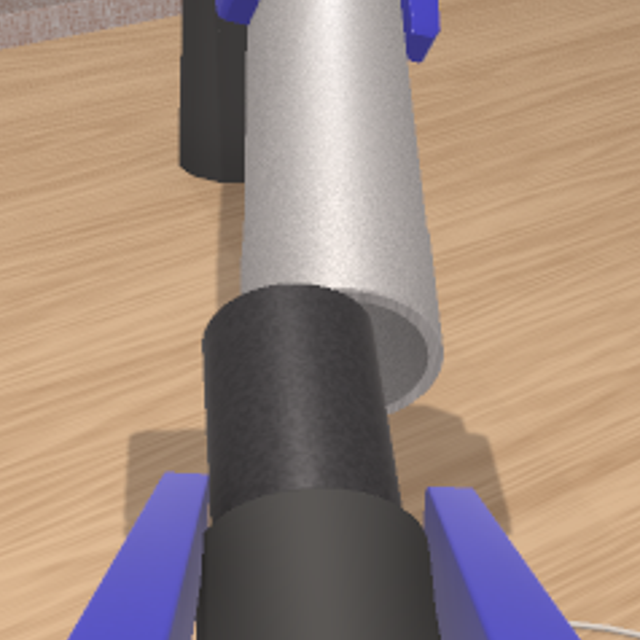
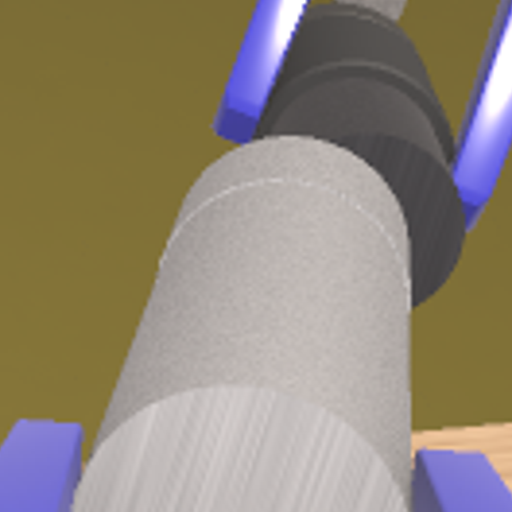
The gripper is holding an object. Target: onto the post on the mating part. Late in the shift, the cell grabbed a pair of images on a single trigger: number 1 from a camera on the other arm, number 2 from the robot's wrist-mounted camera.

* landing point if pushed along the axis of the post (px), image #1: (341, 366)
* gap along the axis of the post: 1 mm
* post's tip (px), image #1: (287, 342)
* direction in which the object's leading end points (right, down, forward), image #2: [0.19, -0.24, 0.95]
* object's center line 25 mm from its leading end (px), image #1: (334, 239)
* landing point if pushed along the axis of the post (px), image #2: (290, 246)
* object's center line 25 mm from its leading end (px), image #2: (279, 310)
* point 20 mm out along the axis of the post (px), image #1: (277, 240)
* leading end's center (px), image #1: (340, 360)
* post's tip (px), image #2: (366, 227)

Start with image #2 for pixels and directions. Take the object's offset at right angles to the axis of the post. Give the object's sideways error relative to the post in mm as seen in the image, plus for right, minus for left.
-10 mm

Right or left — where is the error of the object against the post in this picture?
Left
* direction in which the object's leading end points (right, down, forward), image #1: [-0.06, 0.71, -0.70]
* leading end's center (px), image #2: (290, 248)

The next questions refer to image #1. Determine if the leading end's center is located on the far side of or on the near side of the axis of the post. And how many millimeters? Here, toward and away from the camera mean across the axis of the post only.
7 mm to the far side

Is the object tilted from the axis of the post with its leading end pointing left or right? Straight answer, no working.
left

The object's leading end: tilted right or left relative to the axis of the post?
left
